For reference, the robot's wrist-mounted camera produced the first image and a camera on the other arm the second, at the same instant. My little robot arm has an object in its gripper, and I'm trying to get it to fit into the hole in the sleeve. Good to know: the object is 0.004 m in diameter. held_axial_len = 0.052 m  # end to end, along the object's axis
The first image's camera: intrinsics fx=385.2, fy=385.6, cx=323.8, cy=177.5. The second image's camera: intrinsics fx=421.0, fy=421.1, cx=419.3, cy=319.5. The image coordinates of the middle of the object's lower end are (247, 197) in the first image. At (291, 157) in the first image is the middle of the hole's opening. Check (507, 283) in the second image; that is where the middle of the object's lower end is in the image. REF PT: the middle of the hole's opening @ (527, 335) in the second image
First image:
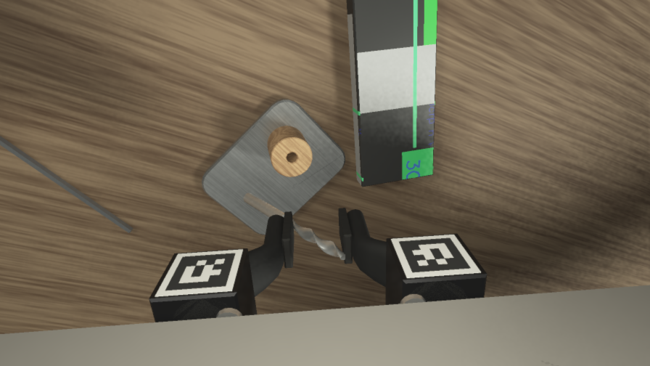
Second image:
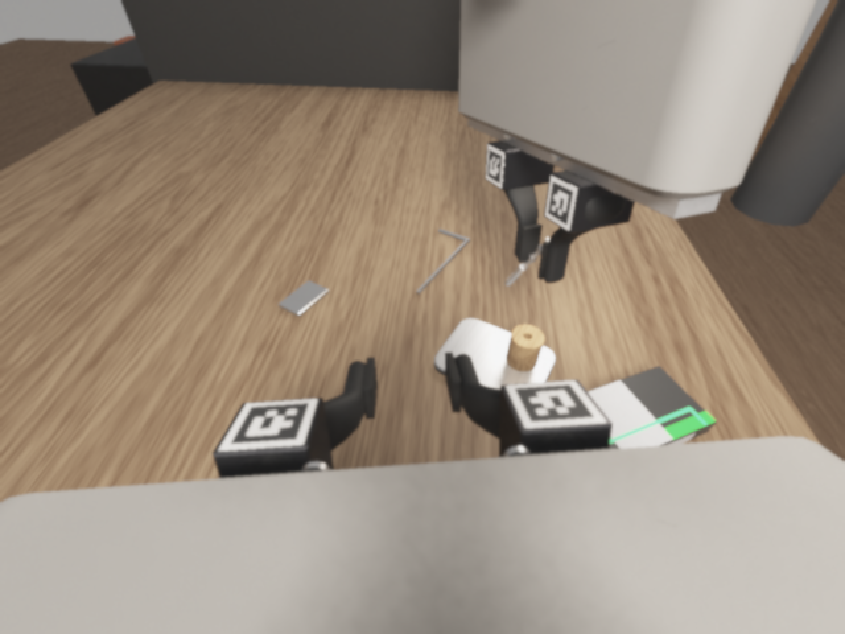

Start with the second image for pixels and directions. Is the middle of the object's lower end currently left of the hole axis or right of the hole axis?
Left
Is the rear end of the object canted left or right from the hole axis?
Right
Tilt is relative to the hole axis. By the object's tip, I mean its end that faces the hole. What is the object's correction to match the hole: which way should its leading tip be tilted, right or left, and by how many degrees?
Right, 16 degrees
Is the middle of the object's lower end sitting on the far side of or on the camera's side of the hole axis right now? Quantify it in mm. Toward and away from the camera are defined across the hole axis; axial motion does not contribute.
Far side, 13 mm
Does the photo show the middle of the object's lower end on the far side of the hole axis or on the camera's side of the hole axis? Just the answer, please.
Far side
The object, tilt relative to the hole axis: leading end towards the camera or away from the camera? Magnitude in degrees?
Away, 27 degrees
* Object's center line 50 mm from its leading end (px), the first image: (340, 254)
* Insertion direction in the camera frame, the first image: [-0.21, -0.37, 0.91]
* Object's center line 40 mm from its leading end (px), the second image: (537, 252)
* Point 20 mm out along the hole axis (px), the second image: (535, 309)
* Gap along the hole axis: 23 mm
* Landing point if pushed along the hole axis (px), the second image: (501, 313)
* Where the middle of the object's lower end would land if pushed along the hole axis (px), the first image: (245, 175)
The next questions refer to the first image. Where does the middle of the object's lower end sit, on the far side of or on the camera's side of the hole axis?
Far side
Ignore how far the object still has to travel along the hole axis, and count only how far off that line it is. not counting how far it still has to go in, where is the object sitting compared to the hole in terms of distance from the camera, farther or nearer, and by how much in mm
farther, 3 mm
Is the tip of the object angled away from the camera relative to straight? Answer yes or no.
no
